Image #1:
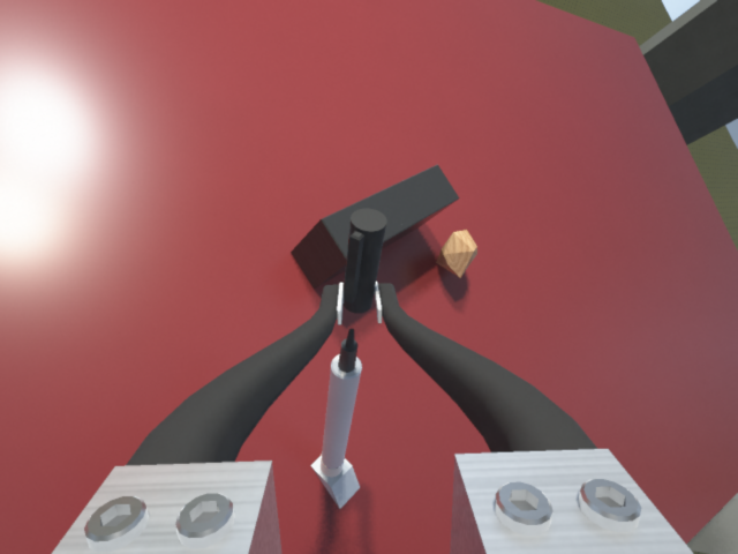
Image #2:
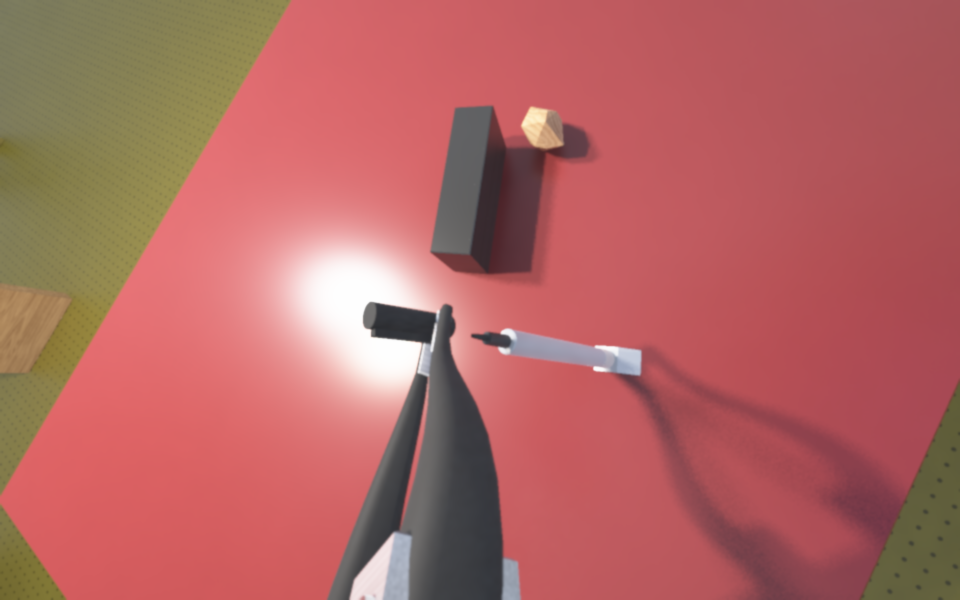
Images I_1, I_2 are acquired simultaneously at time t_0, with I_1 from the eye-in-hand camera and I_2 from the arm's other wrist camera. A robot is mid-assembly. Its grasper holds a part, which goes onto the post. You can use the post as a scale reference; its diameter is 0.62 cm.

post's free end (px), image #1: [351, 330]
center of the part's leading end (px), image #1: [357, 302]
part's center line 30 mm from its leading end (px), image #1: [367, 225]
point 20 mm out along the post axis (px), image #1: [358, 286]
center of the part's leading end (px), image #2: [448, 327]
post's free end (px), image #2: [472, 335]
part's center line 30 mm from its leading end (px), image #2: [374, 316]
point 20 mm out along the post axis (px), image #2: [430, 328]
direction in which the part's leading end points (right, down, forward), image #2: [0.72, 0.17, 0.67]
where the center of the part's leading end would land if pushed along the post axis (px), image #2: [471, 331]
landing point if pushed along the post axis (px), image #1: [353, 326]
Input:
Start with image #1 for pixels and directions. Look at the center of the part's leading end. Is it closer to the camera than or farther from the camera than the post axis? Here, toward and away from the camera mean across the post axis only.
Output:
farther
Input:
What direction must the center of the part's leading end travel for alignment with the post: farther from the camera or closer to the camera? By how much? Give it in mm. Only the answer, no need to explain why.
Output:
closer, 1.7 mm
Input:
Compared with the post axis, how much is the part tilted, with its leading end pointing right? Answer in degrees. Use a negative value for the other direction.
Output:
0
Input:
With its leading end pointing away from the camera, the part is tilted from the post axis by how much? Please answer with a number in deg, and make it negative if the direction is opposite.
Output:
1
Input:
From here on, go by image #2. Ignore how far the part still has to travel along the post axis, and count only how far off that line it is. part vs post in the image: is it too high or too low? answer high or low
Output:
high
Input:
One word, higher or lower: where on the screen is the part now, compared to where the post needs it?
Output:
higher
